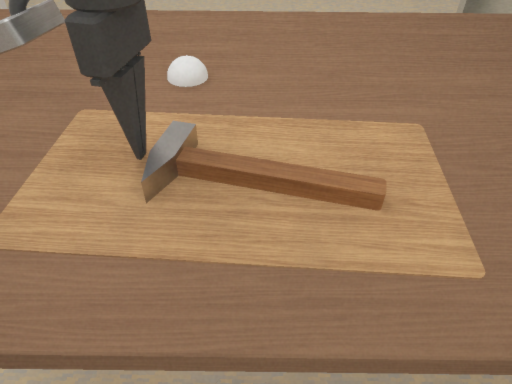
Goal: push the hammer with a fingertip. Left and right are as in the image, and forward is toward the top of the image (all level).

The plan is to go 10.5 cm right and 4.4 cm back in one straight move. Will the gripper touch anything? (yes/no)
yes
